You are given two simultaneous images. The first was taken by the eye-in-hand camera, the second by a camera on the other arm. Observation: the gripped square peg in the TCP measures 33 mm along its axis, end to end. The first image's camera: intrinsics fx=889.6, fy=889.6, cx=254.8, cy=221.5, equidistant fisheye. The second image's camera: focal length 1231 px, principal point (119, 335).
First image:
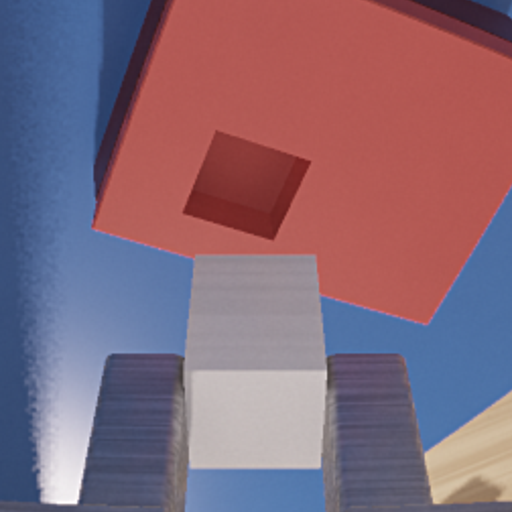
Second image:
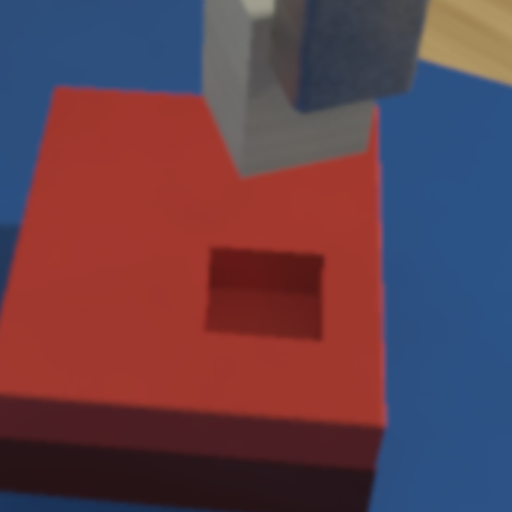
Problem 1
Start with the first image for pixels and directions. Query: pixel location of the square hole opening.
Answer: (245, 187)
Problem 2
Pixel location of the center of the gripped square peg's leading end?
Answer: (255, 303)
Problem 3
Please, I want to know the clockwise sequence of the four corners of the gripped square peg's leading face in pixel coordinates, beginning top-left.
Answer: (194, 255), (315, 255), (311, 348), (199, 348)
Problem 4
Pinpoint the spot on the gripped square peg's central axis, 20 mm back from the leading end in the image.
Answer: (255, 371)
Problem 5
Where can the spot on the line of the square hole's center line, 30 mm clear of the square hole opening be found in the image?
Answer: (252, 261)
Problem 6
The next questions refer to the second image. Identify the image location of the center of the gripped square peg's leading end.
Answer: (282, 120)
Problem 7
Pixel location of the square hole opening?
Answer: (264, 292)
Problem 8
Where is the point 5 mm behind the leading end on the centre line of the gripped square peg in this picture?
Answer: (284, 98)
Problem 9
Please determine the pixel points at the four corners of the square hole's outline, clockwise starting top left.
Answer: (210, 246), (323, 254), (322, 341), (201, 331)
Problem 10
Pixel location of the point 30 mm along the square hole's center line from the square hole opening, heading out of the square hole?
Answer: (275, 181)
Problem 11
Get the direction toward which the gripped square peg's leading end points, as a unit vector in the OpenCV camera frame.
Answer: [0.03, 0.61, 0.79]
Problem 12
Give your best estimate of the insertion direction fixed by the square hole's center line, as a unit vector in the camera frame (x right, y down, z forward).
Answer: [0.02, 0.65, 0.76]
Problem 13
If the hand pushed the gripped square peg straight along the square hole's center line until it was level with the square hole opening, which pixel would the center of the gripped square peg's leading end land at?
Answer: (264, 292)
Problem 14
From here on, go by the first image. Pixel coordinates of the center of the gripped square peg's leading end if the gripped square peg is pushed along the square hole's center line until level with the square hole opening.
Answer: (245, 187)
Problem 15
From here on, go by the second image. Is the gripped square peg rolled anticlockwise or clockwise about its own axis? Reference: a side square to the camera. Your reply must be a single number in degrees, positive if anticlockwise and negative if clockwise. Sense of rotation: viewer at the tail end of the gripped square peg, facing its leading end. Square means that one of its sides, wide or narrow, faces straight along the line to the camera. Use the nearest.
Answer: 23
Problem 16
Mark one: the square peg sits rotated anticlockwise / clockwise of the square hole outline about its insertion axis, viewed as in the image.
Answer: anticlockwise
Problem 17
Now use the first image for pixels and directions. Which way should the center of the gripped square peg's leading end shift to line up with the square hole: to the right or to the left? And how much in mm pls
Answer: 0.1 mm right
